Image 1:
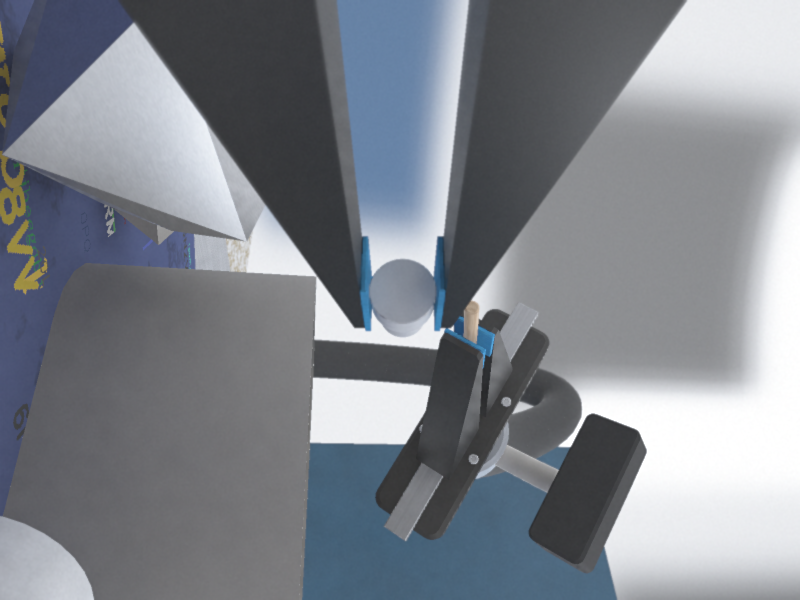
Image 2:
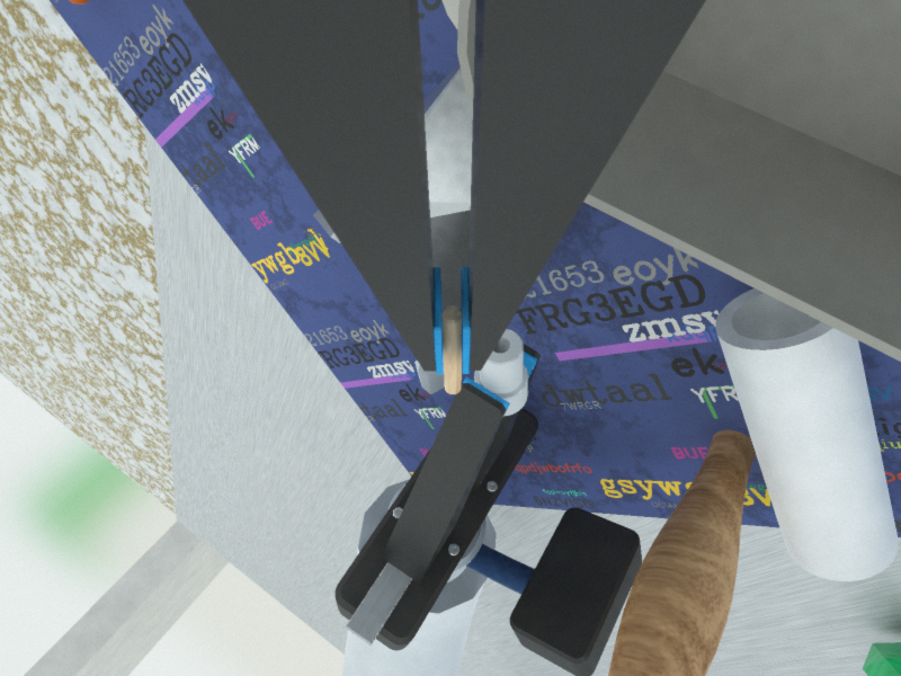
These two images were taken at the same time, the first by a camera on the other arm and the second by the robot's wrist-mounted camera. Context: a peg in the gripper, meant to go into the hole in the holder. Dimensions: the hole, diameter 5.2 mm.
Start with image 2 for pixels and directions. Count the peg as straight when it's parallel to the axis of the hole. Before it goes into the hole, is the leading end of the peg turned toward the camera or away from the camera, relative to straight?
away

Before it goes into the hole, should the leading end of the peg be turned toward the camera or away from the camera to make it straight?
toward

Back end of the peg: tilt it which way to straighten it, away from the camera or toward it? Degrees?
Away from the camera, 9°

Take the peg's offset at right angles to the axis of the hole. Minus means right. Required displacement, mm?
-12.7 mm

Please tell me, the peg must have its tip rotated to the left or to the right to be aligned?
To the right.

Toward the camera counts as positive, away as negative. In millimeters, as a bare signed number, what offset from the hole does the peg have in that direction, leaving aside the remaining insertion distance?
13.7
